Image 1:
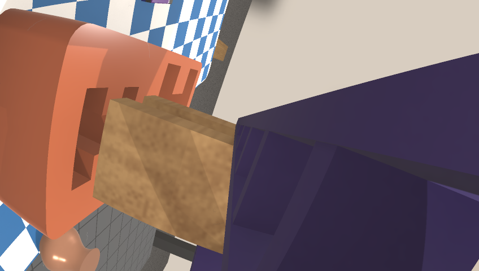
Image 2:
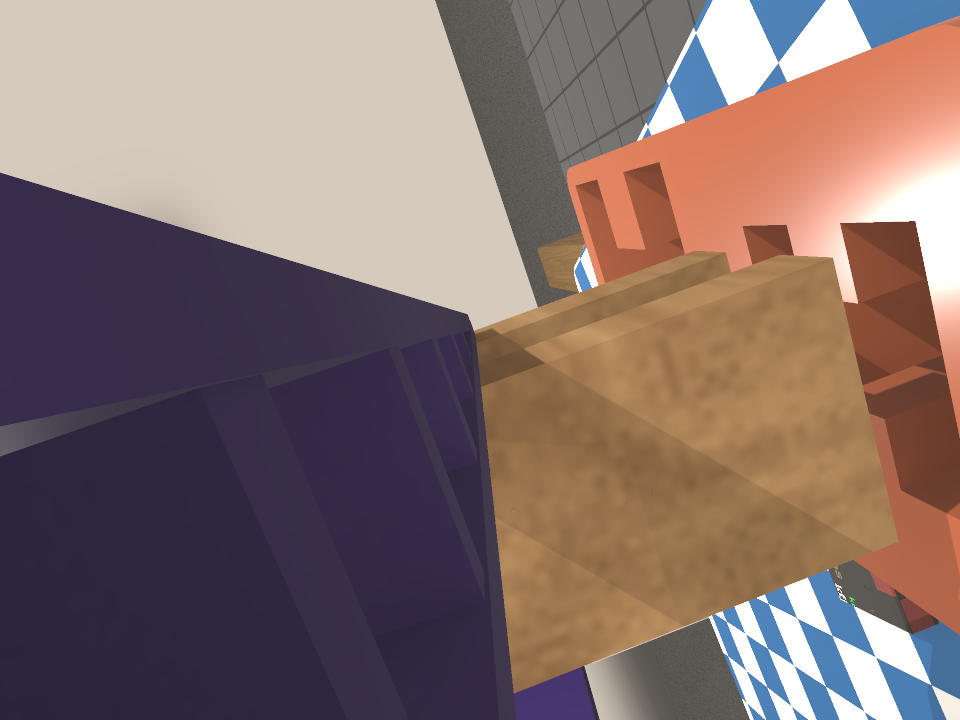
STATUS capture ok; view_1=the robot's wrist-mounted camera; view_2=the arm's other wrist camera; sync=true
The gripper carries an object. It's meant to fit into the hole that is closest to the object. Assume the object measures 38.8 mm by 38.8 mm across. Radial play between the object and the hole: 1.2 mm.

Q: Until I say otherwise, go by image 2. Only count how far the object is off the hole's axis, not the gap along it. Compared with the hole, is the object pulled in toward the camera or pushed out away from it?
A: Pushed out

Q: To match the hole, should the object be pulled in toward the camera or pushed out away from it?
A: Pulled in

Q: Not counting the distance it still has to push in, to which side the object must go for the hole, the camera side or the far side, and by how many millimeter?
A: To the camera side, 1 mm.
